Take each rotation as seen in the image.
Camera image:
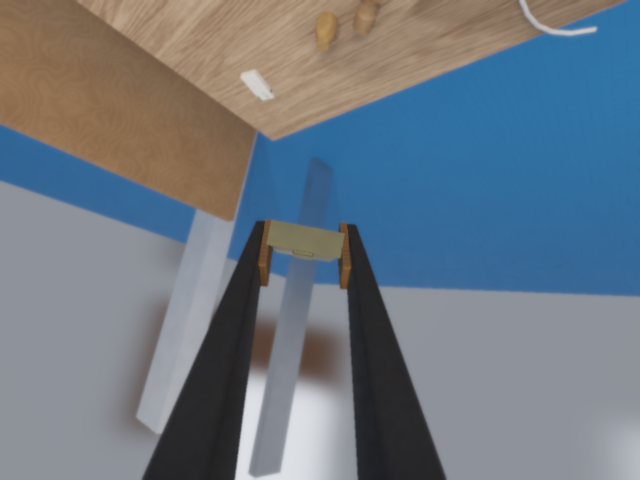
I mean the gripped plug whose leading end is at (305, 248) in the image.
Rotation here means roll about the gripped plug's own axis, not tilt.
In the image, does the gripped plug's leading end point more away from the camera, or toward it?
away
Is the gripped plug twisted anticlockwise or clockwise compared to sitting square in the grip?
clockwise
